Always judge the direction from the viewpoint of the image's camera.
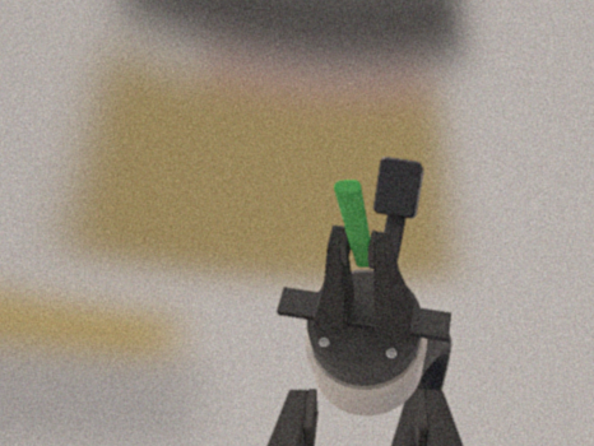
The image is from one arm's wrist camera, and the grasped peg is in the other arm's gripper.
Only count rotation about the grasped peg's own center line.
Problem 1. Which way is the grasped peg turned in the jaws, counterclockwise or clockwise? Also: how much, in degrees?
counterclockwise, 11.2°
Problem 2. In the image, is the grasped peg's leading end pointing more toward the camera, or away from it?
toward
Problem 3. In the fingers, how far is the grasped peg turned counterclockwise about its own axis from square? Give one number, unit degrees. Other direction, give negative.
+11.2
